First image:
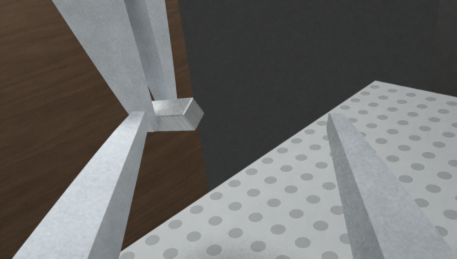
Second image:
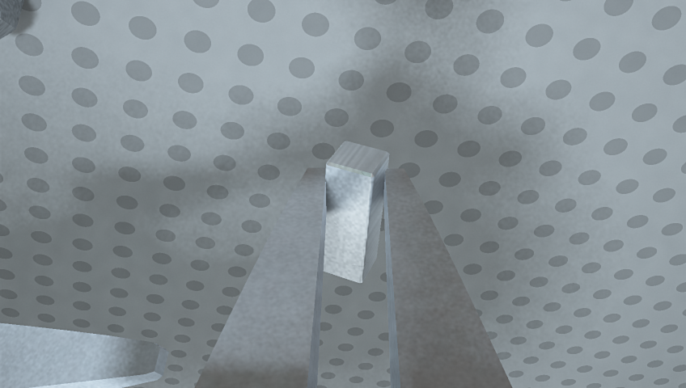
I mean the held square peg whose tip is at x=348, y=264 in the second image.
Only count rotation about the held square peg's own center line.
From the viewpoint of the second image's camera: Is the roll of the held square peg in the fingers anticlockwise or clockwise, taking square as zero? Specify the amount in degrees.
21° clockwise
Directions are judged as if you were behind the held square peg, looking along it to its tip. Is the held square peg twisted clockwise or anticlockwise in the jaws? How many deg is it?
21° clockwise
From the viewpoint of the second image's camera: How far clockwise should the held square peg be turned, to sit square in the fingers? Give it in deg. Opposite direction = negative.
-21
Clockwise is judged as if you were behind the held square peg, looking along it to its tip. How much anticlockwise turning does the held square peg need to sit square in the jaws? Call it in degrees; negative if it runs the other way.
21
